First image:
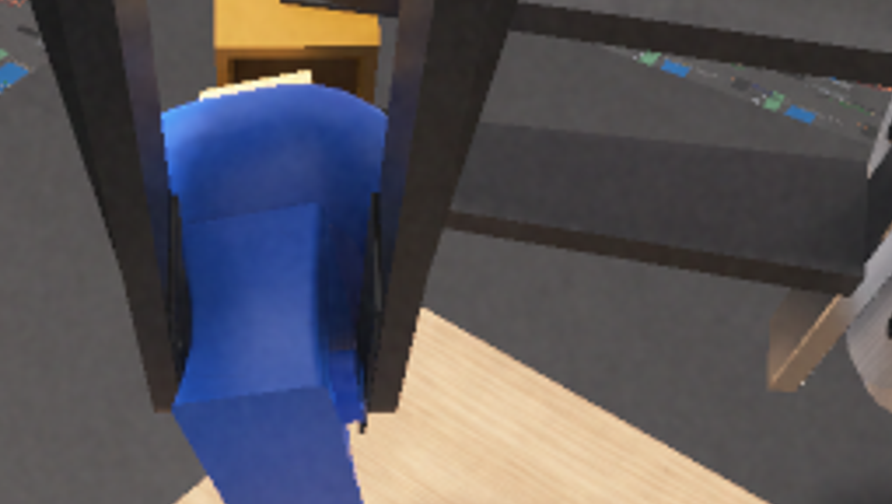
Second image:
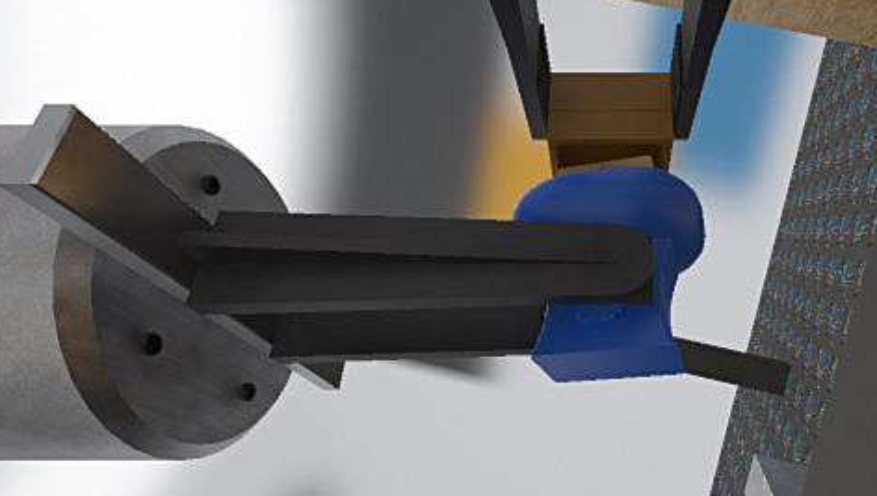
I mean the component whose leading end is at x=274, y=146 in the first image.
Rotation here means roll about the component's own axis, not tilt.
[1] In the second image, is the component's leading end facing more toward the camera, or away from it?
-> Away
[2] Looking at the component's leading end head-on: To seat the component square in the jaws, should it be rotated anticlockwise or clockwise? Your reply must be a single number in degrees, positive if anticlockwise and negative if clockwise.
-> 13
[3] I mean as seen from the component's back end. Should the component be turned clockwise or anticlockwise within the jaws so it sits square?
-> Clockwise
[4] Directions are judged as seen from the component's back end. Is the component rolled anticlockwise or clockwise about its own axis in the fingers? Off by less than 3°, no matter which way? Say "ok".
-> Anticlockwise
